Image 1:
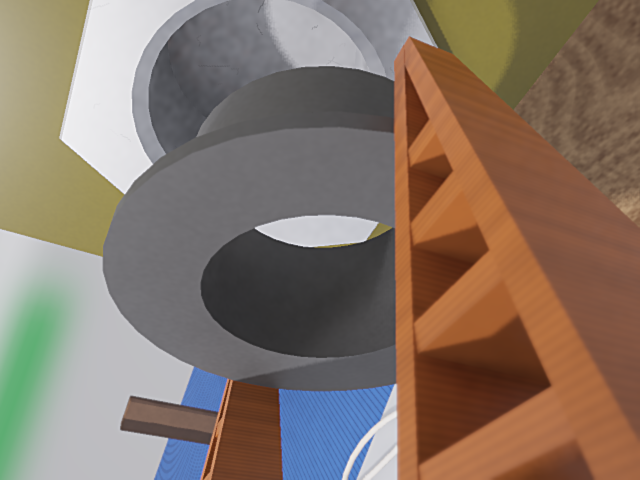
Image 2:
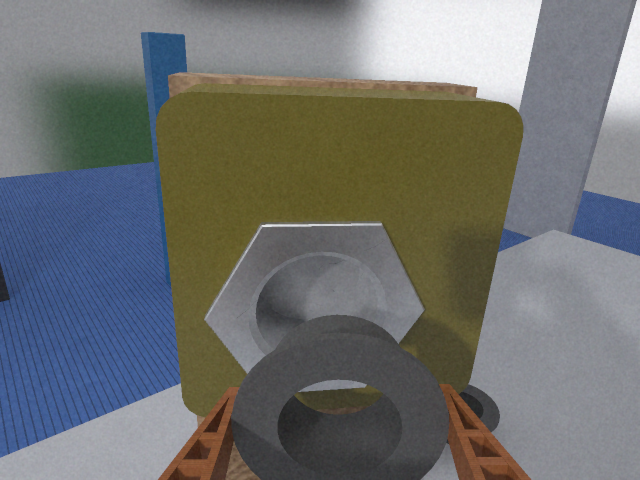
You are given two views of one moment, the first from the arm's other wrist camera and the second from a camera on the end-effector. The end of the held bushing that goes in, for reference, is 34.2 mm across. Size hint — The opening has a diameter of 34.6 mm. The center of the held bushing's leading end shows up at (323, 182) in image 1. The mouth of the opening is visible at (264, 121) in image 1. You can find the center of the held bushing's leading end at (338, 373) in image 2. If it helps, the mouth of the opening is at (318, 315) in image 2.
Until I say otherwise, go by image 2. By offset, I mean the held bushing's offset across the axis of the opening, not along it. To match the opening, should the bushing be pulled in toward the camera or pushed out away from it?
Pulled in

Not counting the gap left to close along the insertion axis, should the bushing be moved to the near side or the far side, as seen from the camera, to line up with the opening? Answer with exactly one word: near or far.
near

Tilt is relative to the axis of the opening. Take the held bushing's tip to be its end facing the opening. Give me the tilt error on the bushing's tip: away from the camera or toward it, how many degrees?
Away from the camera, 3°

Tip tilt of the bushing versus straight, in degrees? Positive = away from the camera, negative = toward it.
+3°
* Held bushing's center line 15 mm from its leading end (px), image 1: (323, 274)
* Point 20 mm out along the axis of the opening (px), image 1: (265, 200)
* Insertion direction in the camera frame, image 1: [-0.08, -0.65, 0.75]
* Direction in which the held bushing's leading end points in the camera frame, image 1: [0.00, -0.76, 0.65]
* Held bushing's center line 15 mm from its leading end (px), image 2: (339, 418)
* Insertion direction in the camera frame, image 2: [-0.14, -0.38, 0.91]
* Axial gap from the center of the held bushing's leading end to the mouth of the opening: 16.0 mm
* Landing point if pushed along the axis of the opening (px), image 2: (327, 336)
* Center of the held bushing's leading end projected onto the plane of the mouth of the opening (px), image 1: (314, 122)

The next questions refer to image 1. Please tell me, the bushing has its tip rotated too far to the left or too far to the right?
Too far to the right.

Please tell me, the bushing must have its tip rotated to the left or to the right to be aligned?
To the left.

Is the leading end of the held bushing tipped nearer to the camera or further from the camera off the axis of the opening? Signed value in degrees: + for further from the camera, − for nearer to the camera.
-8
